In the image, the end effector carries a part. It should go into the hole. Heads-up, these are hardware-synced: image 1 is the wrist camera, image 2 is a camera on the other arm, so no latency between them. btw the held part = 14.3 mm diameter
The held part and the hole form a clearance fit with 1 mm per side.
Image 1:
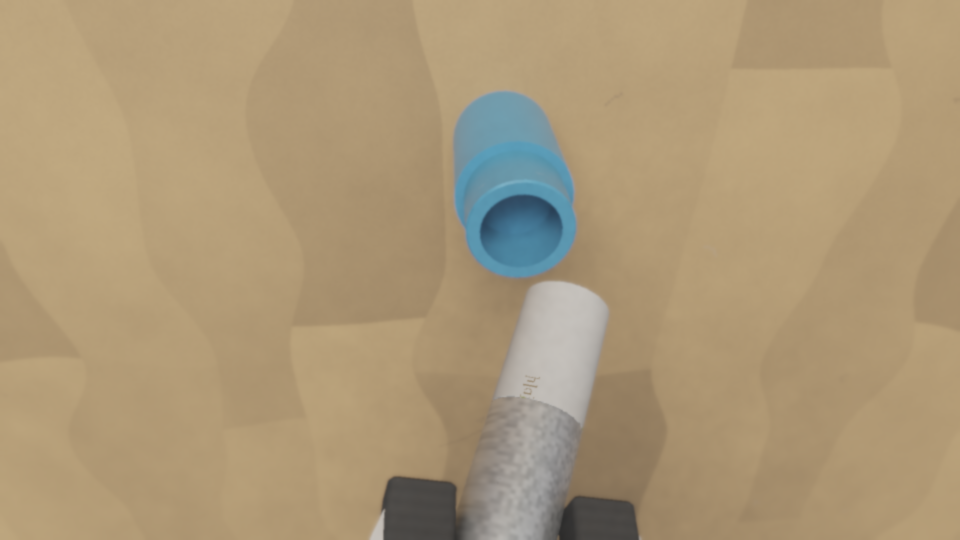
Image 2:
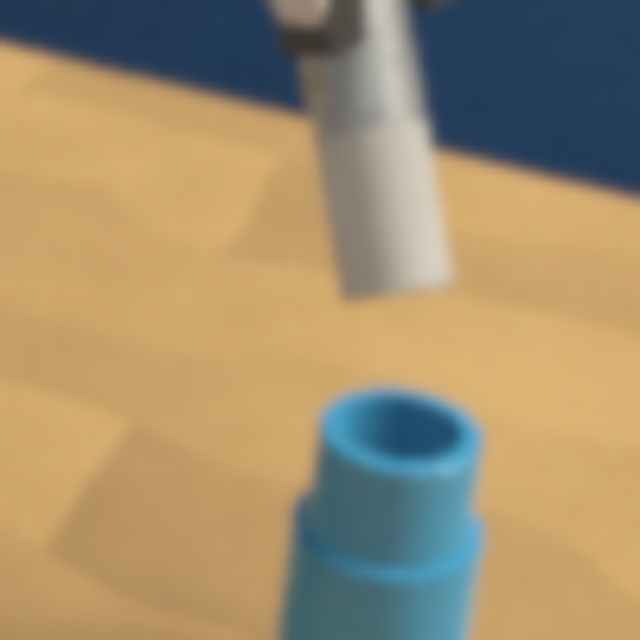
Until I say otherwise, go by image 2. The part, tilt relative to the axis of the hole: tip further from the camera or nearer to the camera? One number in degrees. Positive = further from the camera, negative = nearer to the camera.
-26
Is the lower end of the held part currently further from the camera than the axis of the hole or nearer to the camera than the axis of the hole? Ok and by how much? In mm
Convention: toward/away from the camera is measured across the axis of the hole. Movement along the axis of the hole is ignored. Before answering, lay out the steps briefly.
Image 2: tip at (397, 294), hole at (401, 428)
Image 1: tip at (567, 304), hole at (521, 232)
Let g be the gap along the axis, d the offset away from image 2's camera, and s the offset to the right in image 2
s ≈ -2.9 mm
In image 2 it looks 16.5 mm out along the axis: 0.87 g + 0.5 d = 16.5
In image 1 it looks 5.1 mm across the axis (right is positive): -1.0 d = 5.1
Solving: g = 21.9 mm, d = -5.1 mm
Final answer: Nearer, 5.1 mm
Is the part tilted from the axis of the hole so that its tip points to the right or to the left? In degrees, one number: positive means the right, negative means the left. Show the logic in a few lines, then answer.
Tip at (397, 294)
20 mm back along its center line: (370, 137)
If it were straight, that would be at (417, 149)
The difference has a component of 49.1 px to the left
At about 8.06 px/mm, that's 49.1 / 8.06 = 6.1 mm
Its tail end leans asin(6.1 / 20) = 18° that way, so its tip points to the right
Final answer: 18
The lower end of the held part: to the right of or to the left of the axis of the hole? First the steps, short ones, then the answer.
Tip at (397, 294), hole at (401, 428)
Gap along the axis ≈ 22.0 mm
Pushed straight in, it lands at (376, 445)
Its miss has a component of 22.6 px to the left
Scale that way ≈ 7.67 px/mm
Offset = 22.6 / 7.67 = 2.9 mm
Final answer: Left
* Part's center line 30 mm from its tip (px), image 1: (519, 477)
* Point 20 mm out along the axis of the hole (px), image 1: (533, 289)
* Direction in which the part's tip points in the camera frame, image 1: [0.30, -0.80, 0.52]
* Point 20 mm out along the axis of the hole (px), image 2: (421, 293)
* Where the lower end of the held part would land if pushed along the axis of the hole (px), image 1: (549, 239)
